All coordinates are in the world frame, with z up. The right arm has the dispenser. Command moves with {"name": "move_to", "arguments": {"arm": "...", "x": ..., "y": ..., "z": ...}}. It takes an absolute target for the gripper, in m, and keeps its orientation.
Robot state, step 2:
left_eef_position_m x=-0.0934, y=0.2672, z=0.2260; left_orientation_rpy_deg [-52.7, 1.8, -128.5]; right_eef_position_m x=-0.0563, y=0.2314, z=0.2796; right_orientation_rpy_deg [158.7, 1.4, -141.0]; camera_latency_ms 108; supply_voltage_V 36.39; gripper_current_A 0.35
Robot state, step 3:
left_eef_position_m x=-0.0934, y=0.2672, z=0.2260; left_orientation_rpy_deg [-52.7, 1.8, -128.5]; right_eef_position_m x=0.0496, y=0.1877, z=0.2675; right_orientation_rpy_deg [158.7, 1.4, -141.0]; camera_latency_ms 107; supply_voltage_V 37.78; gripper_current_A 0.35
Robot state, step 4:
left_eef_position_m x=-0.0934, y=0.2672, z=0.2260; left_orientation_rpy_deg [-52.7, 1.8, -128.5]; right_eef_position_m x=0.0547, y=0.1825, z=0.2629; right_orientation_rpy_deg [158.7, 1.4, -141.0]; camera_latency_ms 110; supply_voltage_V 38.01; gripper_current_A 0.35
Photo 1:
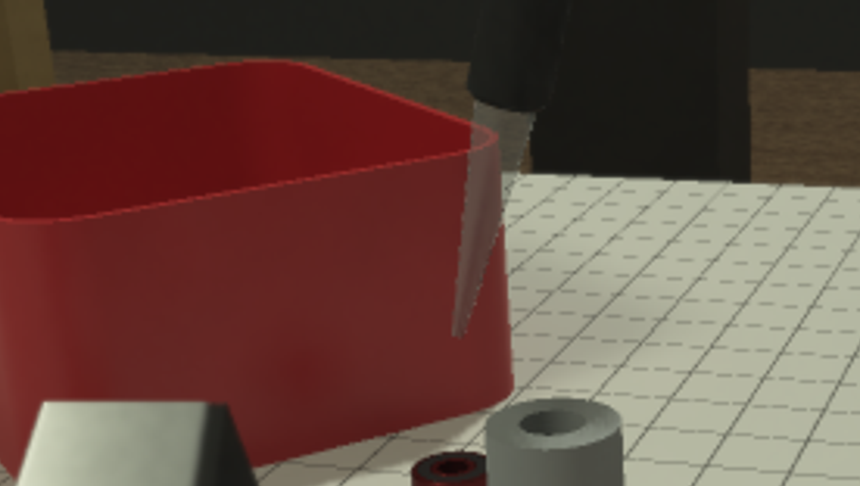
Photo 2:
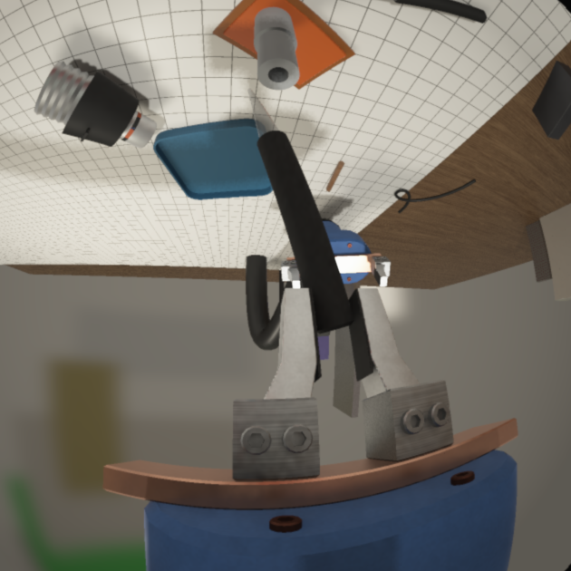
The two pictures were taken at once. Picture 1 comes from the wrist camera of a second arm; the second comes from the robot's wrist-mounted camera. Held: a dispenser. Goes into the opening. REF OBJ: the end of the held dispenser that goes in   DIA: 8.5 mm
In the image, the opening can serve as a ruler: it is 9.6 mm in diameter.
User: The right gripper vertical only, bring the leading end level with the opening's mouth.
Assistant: {"name": "move_to", "arguments": {"arm": "right", "x": 0.0547, "y": 0.1825, "z": 0.2502}}
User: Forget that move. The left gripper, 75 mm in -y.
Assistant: {"name": "move_to", "arguments": {"arm": "left", "x": -0.0934, "y": 0.1922, "z": 0.2260}}
